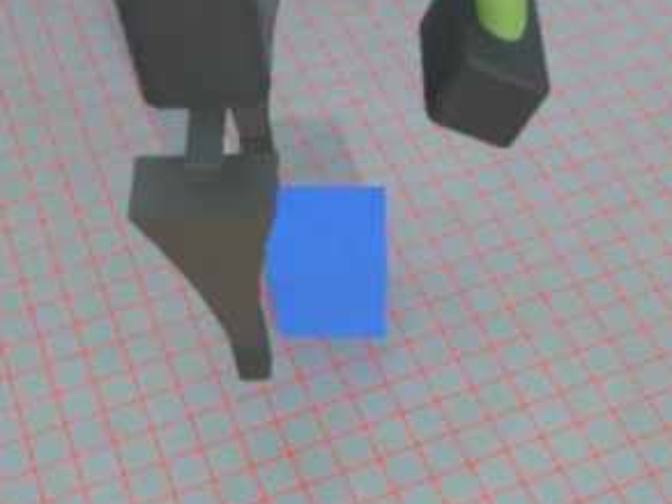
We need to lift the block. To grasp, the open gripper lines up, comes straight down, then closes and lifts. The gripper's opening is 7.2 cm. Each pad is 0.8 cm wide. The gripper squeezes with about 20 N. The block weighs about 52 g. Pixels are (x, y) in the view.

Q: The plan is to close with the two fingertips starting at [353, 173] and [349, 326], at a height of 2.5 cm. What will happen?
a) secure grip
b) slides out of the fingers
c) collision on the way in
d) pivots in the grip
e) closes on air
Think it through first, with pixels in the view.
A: Way in: clear.
The fingers overlap it by 1.6 cm from their tips.
Width at the pads: 3.4 cm
Once gripped, the pads press on it head-on.
Weight: about 52 g
Center of mass: [331, 264], 0.7 cm horizontally from the middle of where it's gripped
The pads can hold that.
Answer: a
